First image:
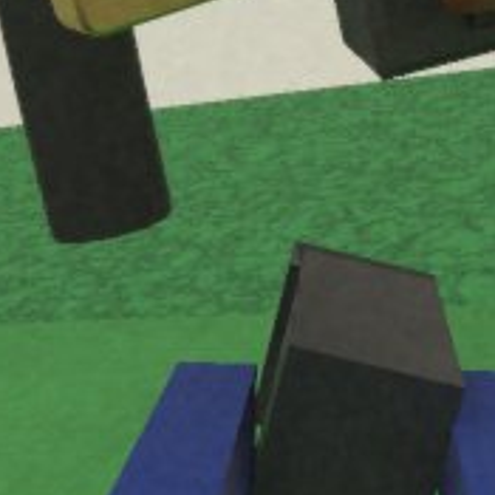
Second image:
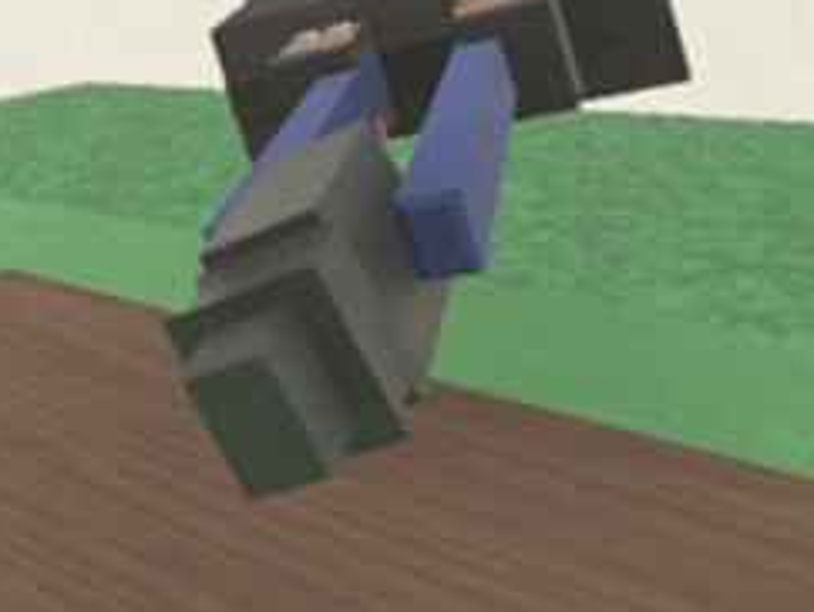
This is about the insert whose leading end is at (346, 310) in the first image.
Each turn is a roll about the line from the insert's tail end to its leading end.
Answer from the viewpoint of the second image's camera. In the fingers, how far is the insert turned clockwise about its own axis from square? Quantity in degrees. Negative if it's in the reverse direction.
-13
